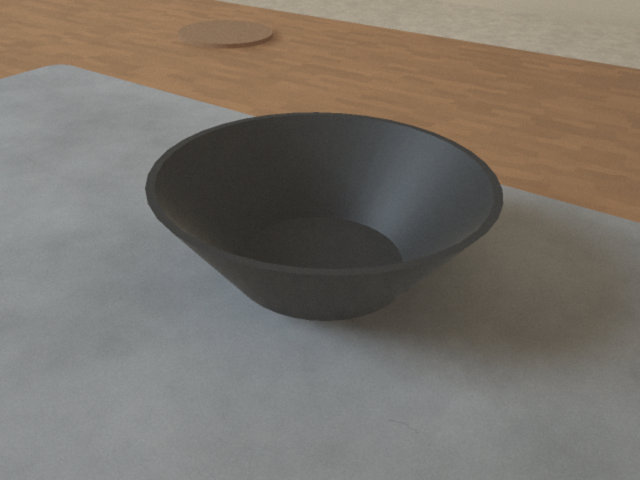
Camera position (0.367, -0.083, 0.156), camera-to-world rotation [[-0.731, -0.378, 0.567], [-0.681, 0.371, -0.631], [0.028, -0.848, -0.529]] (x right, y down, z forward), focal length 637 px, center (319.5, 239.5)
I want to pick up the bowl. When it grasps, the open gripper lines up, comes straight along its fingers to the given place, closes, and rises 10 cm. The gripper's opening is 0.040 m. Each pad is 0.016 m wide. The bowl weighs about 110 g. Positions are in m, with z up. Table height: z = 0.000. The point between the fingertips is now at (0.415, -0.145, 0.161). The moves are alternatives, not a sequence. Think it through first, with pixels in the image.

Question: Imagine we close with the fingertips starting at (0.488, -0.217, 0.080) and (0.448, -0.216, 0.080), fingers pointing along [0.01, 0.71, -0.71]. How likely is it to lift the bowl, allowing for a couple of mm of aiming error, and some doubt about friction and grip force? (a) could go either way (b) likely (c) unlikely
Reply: Open fingertips: (319, 137) and (426, 180)
Their height above the table: 0.080 m
Way in: clear.
Between the pads: nothing. They close 0.045 m to the side of it.
Answer: c

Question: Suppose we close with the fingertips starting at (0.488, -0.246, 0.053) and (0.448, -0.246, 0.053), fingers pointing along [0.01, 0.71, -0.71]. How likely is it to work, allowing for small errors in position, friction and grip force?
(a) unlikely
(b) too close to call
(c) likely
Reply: Open fingertips: (374, 187) and (471, 230)
Their height above the table: 0.053 m
Way in: clear.
Between the pads: nothing. They close 0.006 m to the side of it.
Answer: a
